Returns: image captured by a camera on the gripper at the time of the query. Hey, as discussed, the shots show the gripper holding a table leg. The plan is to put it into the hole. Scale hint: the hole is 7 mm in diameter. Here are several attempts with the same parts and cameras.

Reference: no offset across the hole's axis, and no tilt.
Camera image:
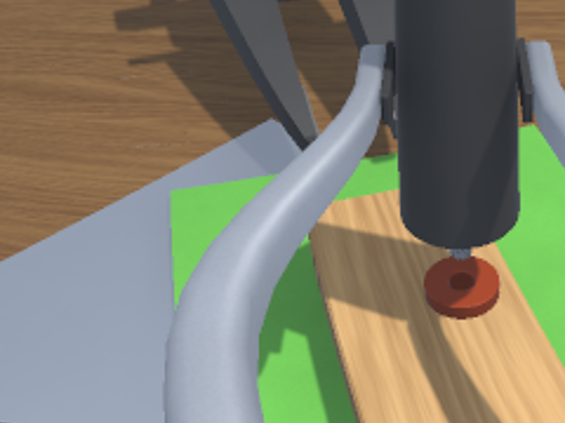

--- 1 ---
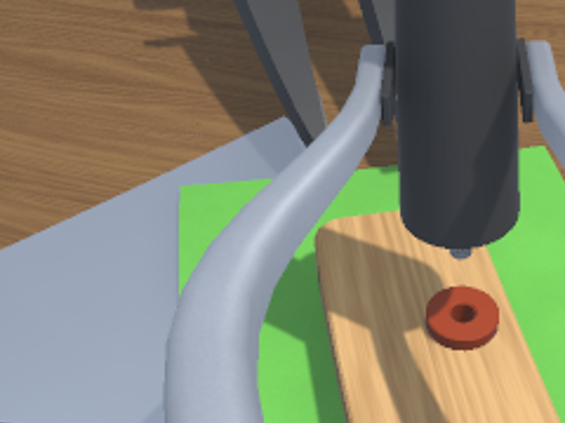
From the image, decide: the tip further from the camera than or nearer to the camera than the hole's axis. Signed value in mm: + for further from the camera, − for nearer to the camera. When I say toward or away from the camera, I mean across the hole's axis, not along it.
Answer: 2.5
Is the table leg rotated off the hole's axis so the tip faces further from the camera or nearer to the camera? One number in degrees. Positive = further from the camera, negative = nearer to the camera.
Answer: -2

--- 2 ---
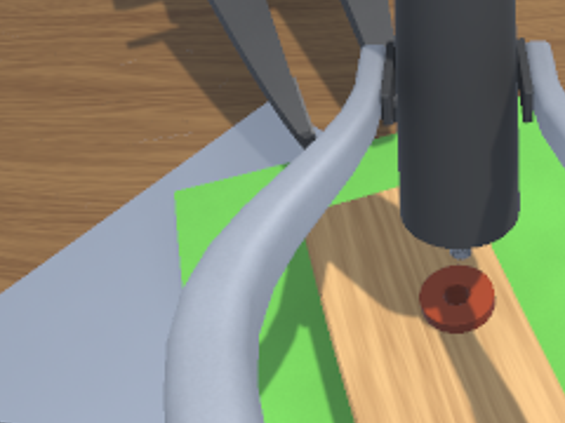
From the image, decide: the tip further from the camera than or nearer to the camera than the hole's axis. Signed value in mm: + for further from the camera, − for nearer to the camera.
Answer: 3.4
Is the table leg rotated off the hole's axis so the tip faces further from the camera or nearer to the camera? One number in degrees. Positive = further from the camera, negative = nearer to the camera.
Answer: -8
